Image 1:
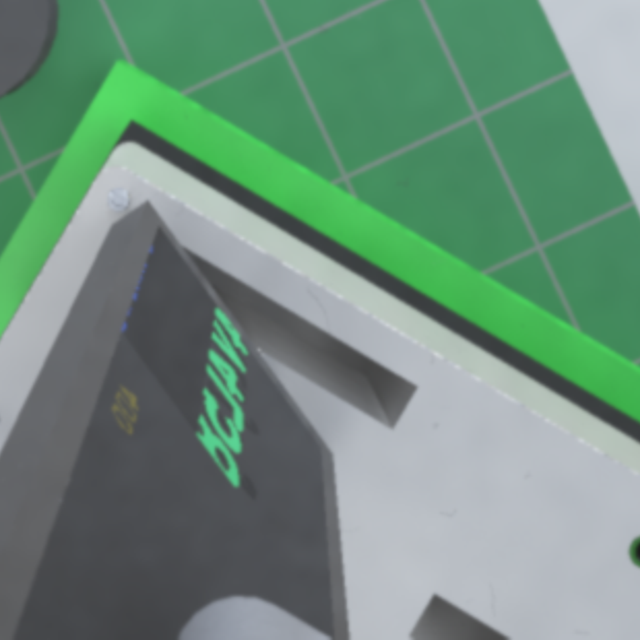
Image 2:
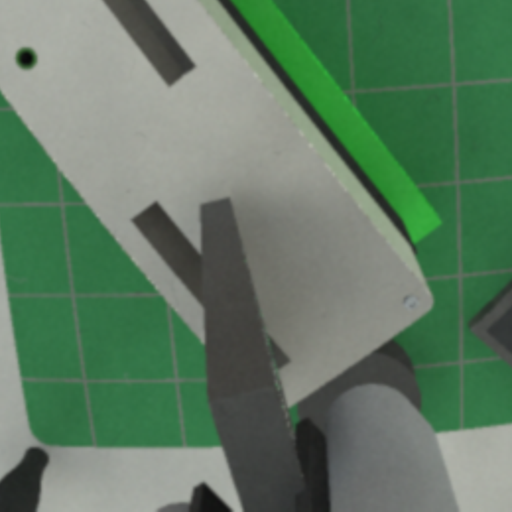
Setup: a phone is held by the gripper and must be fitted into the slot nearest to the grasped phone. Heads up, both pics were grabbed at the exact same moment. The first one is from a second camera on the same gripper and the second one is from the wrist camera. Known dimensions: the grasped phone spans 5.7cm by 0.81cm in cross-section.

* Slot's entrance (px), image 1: (267, 326)
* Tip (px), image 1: (222, 339)
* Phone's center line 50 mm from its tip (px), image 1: (206, 469)
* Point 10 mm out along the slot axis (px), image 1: (271, 340)
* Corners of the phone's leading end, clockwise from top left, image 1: (111, 224), (148, 199), (333, 453), (296, 476)
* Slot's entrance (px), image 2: (211, 293)
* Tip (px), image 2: (242, 300)
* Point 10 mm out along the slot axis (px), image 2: (208, 306)
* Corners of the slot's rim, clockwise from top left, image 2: (130, 219), (156, 200), (291, 361), (265, 378)
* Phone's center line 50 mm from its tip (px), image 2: (255, 365)
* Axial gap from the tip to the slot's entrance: 2.1 mm
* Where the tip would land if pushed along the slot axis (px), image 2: (242, 298)
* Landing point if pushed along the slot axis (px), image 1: (222, 336)
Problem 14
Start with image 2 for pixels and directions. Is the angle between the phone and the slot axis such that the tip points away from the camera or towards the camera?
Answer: Away
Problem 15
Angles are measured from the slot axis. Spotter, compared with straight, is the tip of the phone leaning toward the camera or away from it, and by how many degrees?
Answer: Away from the camera, 6°
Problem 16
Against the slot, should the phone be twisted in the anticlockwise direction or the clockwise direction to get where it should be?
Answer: anticlockwise
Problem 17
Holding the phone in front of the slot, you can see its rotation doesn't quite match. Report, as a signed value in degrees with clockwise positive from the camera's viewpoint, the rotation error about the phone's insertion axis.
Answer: +24 degrees
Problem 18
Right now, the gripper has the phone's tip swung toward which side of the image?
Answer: Left
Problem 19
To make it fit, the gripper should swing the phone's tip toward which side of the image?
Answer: Right
